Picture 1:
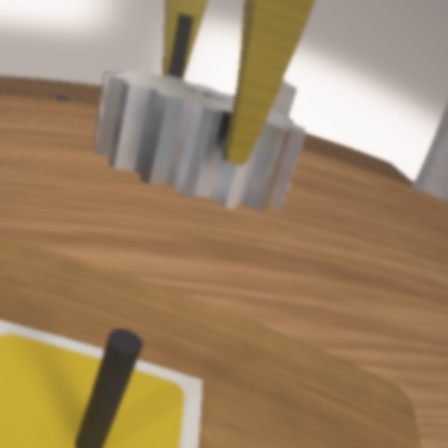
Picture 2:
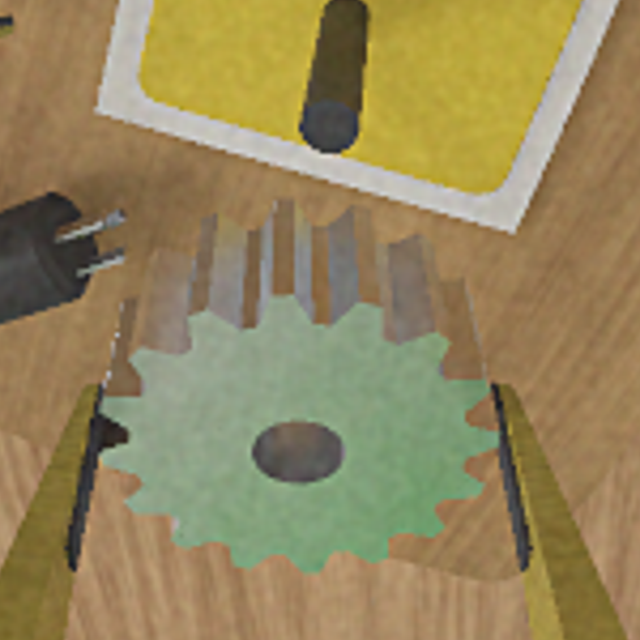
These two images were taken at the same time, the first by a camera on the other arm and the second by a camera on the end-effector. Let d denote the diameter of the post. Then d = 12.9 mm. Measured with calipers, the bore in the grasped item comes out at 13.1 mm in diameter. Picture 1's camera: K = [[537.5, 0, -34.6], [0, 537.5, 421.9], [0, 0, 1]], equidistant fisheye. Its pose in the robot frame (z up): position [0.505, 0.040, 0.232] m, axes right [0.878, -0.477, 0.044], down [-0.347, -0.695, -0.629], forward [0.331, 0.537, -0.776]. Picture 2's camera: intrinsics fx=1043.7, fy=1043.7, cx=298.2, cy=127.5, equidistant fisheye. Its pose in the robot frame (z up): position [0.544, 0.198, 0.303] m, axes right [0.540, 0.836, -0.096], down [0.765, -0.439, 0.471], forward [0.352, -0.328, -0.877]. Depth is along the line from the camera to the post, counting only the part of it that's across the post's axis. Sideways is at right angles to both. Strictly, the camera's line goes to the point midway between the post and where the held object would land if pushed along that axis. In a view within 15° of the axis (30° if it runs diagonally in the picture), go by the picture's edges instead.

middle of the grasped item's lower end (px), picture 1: (189, 168)
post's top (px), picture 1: (125, 340)
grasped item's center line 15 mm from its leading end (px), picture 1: (201, 119)
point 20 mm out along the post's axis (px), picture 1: (140, 296)
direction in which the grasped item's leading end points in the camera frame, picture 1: [-0.06, 0.70, 0.71]
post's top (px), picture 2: (329, 127)
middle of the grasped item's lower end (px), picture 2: (298, 349)
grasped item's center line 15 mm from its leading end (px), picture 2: (298, 416)
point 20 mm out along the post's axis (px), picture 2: (322, 176)
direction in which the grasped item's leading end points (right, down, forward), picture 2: [0.00, -0.48, 0.88]
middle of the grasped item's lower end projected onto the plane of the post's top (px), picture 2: (329, 141)
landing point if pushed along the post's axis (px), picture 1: (134, 341)

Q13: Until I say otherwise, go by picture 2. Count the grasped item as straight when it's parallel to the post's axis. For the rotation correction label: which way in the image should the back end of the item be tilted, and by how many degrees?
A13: Left, 6°

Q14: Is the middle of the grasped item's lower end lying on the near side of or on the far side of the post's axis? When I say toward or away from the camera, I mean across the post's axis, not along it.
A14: far side
